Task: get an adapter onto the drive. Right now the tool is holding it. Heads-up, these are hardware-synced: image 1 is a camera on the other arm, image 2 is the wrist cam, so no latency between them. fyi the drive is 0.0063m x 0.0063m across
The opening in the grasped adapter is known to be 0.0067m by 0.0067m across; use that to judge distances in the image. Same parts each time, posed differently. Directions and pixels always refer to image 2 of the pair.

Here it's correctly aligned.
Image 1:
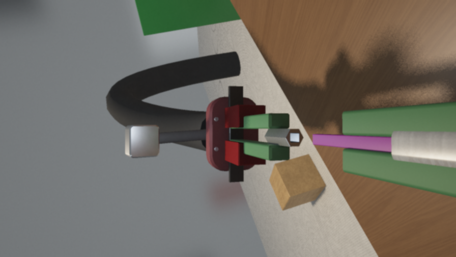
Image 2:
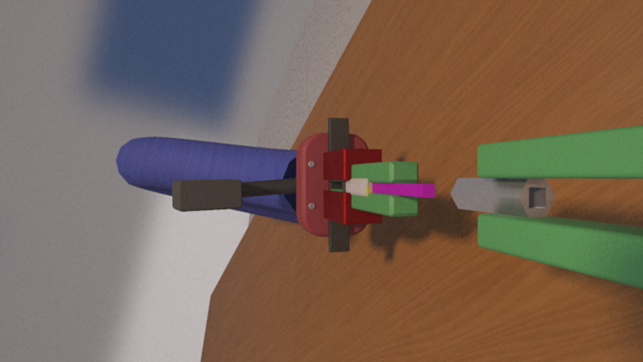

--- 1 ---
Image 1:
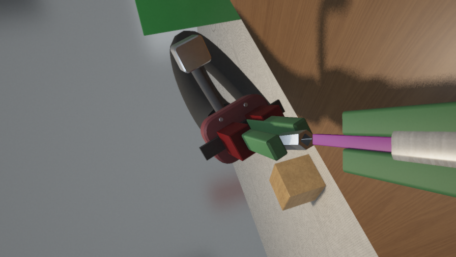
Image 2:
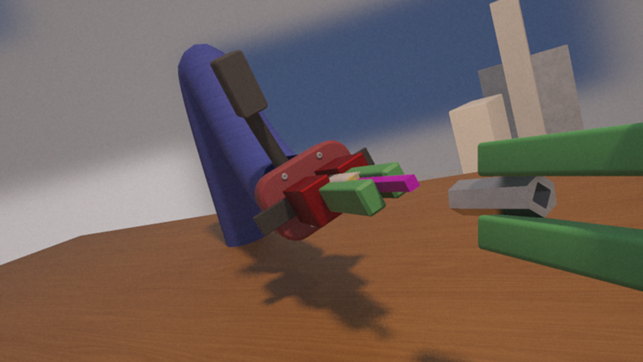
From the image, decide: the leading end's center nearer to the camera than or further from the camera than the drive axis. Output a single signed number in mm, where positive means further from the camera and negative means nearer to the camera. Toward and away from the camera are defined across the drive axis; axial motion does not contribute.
5.7

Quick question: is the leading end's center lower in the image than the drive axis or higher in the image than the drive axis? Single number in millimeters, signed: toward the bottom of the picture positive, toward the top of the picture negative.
6.5

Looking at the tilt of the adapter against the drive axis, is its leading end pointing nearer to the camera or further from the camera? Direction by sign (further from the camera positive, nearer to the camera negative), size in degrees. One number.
-4
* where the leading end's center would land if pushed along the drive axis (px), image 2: (422, 196)
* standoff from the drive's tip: 26.9 mm
